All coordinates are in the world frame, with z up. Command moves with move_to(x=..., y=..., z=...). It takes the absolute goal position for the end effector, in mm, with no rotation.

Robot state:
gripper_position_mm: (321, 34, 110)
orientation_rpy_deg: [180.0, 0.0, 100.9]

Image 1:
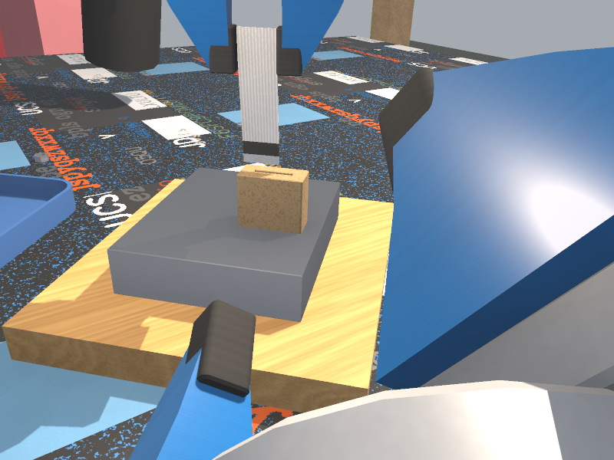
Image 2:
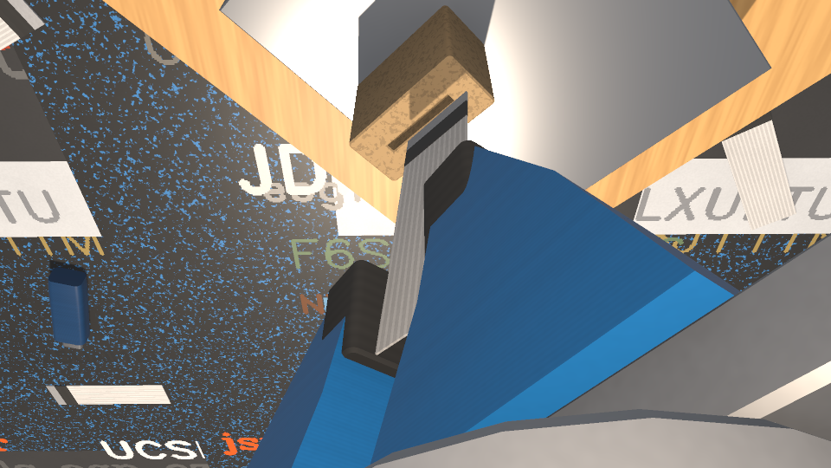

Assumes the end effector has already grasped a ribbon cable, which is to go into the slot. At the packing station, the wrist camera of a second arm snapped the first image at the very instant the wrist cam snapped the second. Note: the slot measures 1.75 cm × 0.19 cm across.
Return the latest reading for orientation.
[180.0, 0.0, 100.9]
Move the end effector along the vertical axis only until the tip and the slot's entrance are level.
move_to(x=321, y=34, z=106)
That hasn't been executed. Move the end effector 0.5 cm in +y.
move_to(x=321, y=39, z=110)
